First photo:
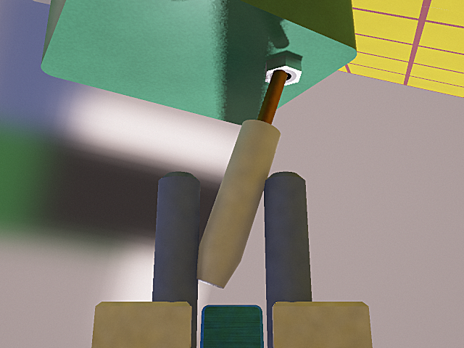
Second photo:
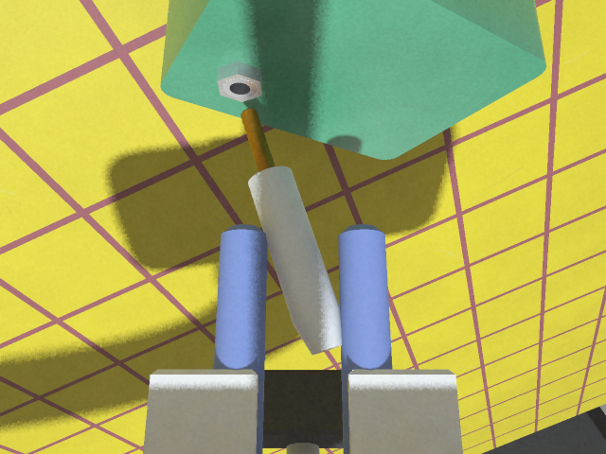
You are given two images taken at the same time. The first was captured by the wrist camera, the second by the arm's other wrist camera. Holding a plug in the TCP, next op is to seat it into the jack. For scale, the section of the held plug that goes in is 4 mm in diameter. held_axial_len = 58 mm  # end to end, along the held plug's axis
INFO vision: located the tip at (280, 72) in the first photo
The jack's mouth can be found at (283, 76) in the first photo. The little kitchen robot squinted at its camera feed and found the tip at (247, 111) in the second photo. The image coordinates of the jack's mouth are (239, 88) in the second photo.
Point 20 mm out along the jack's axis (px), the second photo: (236, 168)
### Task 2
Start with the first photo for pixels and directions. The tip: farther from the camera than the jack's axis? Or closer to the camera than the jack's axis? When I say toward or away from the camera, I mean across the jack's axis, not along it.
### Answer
Closer
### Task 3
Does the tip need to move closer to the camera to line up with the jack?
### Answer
No
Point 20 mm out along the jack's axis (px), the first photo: (285, 142)
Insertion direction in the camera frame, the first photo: [0.00, -0.95, 0.32]
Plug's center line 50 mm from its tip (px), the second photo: (314, 311)
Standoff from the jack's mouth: 2.3 mm
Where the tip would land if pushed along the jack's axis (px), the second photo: (248, 103)
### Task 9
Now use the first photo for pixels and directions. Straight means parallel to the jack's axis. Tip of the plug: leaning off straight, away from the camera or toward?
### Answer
Away
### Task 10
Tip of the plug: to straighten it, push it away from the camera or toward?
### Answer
Toward
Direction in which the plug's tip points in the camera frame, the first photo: [0.31, -0.90, 0.32]
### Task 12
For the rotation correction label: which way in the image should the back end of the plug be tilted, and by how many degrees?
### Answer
Right, 18°
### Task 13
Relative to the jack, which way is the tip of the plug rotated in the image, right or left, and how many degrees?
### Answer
Right, 18 degrees
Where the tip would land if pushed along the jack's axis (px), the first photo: (280, 64)
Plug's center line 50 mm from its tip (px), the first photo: (221, 248)
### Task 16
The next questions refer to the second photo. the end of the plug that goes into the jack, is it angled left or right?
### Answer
left
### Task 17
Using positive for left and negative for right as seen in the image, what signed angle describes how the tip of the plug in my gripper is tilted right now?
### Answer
18°
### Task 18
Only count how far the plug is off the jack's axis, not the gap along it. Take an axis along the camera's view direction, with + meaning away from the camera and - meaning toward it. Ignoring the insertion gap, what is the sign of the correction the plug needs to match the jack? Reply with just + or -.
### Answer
-
